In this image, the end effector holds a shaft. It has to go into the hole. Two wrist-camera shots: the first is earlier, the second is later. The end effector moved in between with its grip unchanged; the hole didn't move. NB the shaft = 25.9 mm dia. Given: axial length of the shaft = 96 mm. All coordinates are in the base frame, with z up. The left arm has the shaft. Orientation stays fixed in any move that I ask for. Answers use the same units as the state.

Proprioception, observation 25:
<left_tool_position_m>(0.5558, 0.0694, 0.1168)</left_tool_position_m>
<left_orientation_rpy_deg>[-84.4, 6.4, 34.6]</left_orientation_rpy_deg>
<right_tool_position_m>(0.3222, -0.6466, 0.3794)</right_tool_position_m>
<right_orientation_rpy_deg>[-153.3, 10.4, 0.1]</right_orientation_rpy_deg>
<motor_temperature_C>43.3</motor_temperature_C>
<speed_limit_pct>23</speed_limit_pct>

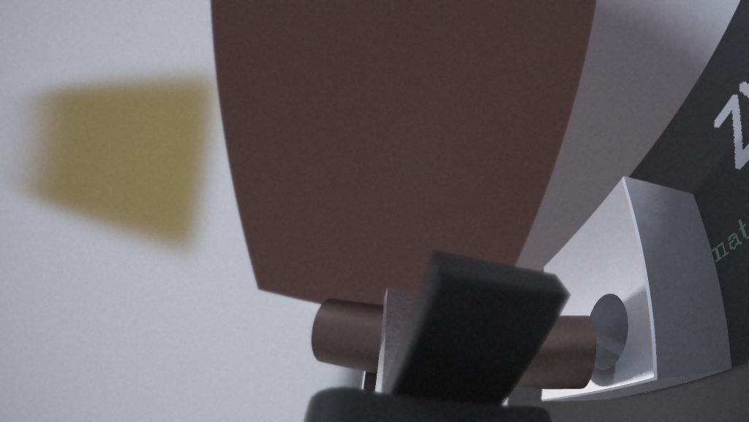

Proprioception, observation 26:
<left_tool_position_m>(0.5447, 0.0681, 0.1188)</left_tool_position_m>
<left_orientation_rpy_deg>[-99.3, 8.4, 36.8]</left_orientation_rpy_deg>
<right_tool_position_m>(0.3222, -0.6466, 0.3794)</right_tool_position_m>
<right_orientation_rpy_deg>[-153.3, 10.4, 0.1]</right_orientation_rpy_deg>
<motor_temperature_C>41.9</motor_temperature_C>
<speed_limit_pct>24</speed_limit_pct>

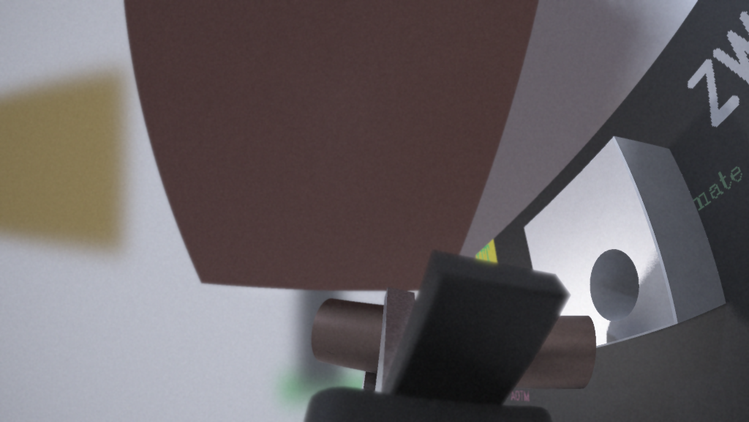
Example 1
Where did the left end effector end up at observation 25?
(0.5558, 0.0694, 0.1168)

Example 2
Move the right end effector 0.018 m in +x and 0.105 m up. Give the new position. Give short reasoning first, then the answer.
Now at (0.3222, -0.6466, 0.3794)
Move by (0.0180, 0.0000, 0.1050)
x: 0.3222 + 0.0180 = 0.3402
y: -0.6466 + 0.0000 = -0.6466
z: 0.3794 + 0.1050 = 0.4844
So: (0.3402, -0.6466, 0.4844)
